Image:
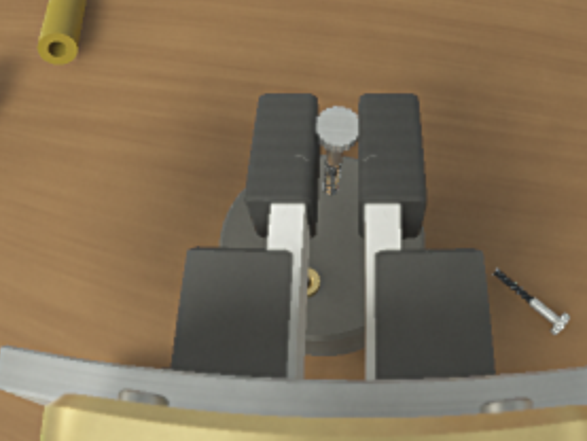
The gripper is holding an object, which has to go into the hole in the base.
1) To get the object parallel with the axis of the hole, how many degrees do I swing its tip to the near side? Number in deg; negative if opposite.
+10

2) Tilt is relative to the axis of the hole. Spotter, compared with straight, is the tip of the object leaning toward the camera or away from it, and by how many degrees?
Away from the camera, 10°

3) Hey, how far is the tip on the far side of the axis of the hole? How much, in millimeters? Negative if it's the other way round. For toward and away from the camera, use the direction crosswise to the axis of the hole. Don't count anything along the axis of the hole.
+4.5

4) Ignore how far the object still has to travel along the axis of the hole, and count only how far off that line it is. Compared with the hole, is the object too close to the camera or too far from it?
Too far

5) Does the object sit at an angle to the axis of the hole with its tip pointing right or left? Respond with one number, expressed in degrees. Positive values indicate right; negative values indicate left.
-4

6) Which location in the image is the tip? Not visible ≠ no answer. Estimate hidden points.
(330,189)

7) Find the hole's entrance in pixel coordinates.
(304,281)

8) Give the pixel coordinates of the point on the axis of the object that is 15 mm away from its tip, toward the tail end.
(334,157)

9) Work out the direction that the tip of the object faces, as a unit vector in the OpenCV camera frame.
[-0.10, 0.45, 0.89]

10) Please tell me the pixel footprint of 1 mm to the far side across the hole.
3.6

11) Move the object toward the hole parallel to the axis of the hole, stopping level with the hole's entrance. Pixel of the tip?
(337,259)
